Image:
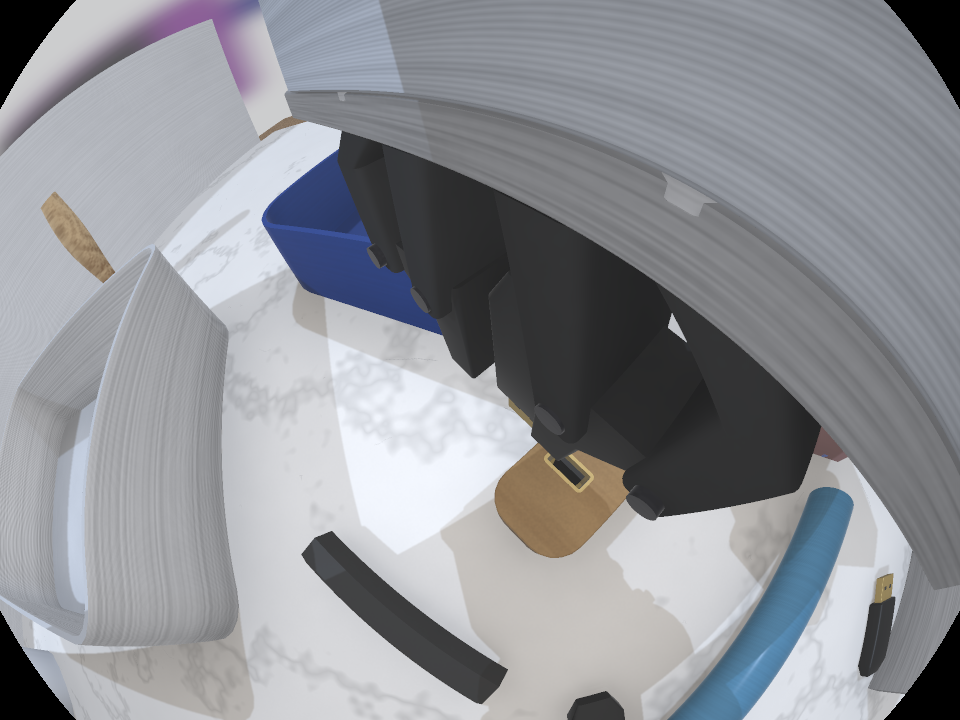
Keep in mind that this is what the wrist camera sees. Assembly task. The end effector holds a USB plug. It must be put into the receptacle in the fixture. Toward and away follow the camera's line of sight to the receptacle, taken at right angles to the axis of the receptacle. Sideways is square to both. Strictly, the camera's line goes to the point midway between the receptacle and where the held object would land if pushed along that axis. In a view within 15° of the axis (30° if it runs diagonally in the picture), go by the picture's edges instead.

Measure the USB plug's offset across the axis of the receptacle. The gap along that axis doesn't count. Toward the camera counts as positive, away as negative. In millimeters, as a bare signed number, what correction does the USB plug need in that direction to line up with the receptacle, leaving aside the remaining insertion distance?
7.9

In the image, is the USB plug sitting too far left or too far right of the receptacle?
Left

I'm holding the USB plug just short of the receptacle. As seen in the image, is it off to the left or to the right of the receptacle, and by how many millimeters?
To the left, 14.5 mm
